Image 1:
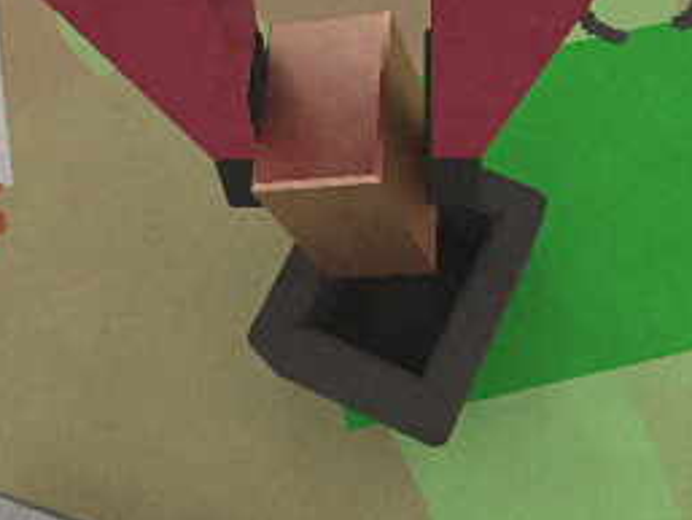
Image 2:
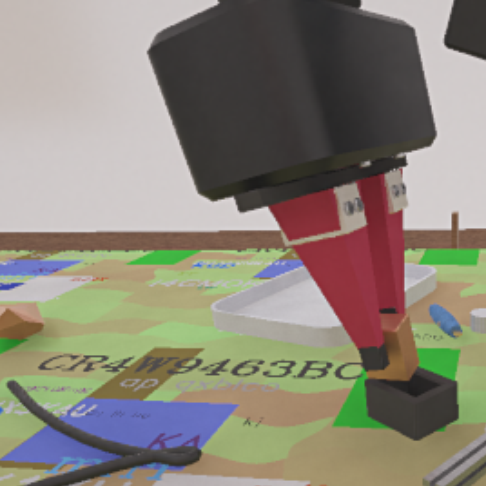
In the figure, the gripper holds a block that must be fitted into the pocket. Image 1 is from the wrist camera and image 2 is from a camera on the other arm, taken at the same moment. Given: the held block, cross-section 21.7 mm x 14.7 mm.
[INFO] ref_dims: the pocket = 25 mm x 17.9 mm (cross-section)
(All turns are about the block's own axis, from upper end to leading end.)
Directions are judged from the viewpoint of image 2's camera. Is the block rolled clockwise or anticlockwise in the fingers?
Clockwise
